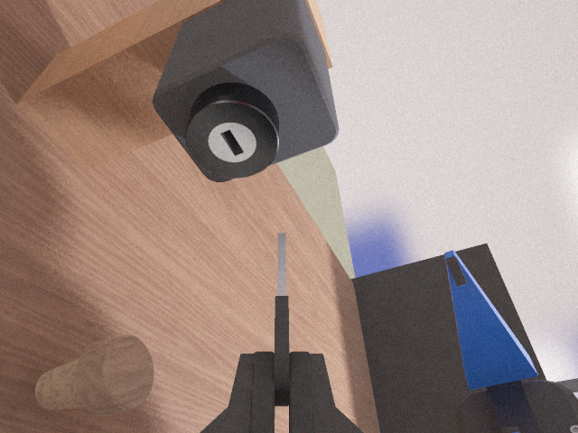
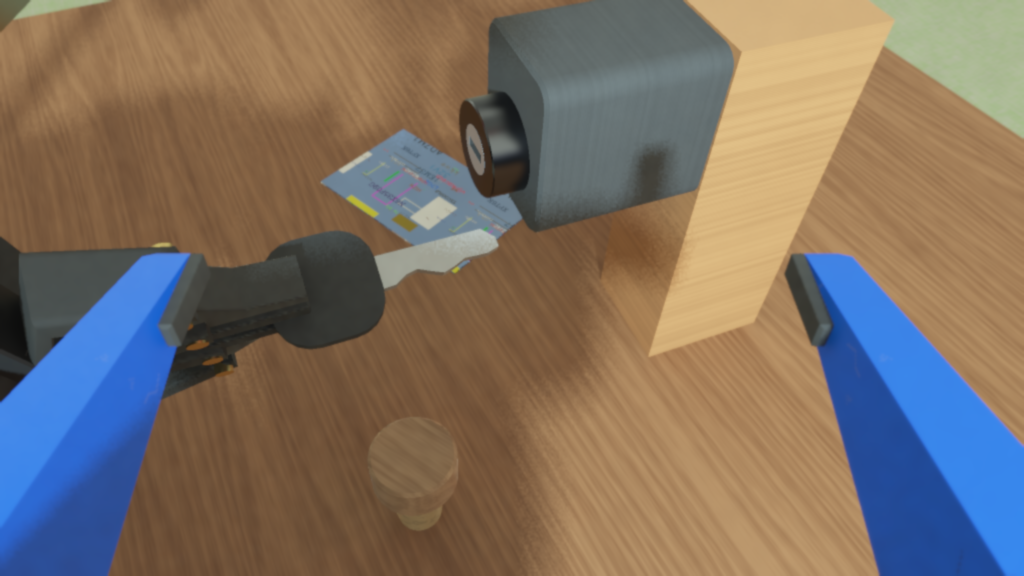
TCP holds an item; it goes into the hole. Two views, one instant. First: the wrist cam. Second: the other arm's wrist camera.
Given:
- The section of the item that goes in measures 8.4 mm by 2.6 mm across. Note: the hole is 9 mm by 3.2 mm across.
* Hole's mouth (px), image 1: [232, 143]
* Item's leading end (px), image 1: [281, 235]
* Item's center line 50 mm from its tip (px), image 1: [281, 376]
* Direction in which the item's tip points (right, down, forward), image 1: [0.00, -0.72, 0.70]
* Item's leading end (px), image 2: [495, 243]
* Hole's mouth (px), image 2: [475, 149]
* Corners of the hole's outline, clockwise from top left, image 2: [469, 135], [480, 155], [480, 164], [469, 144]
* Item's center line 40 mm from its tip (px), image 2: [335, 285]
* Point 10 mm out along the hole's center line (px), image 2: [441, 157]
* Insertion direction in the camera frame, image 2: [0.93, -0.26, 0.27]
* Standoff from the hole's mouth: 7.7 mm
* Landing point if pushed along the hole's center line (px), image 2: [524, 235]
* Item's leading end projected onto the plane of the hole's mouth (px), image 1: [281, 218]
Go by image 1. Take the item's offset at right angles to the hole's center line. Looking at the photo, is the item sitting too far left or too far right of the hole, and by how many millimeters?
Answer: Too far right, 17.0 mm
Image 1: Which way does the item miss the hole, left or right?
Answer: right
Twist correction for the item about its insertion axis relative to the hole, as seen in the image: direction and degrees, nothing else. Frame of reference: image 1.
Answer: counterclockwise 24.2°
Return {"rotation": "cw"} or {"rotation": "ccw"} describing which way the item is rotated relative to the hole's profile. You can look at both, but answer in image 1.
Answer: {"rotation": "cw"}
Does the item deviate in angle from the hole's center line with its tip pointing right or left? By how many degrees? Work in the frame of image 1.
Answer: Right, 0.5°
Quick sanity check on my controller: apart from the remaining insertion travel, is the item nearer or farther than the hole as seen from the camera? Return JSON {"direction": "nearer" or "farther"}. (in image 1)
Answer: {"direction": "farther"}
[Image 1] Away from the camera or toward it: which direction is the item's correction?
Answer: Toward the camera.
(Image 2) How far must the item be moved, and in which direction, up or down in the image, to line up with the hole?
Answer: 24.9 mm up
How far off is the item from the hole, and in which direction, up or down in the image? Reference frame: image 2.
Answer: 24.9 mm down
